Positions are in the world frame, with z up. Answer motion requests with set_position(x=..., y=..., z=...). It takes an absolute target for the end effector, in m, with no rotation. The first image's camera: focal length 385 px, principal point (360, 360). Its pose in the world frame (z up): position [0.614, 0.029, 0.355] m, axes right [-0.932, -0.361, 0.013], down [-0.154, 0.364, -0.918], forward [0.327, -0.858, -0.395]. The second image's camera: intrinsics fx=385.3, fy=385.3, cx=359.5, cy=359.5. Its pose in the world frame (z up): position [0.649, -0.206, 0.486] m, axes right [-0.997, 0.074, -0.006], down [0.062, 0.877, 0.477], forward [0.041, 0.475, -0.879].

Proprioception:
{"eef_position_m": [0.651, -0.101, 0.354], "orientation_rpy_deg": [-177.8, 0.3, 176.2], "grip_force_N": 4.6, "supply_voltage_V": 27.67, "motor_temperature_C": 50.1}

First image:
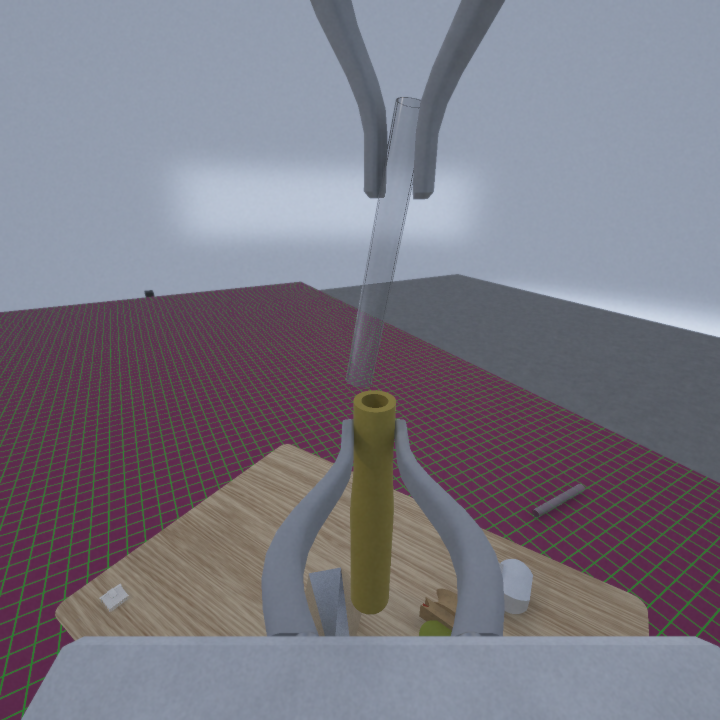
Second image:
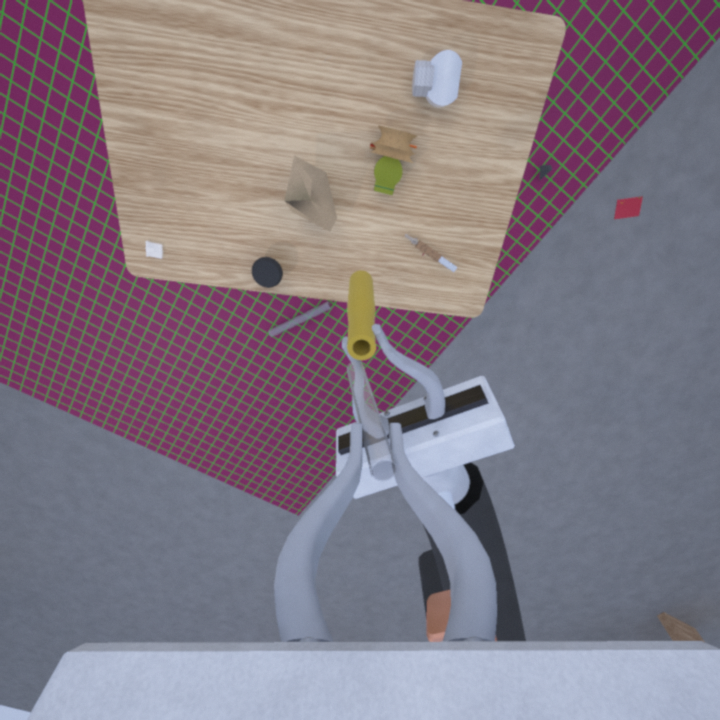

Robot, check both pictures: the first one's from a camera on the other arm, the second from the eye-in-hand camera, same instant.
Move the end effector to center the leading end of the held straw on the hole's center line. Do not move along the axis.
set_position(x=0.647, y=-0.109, z=0.354)
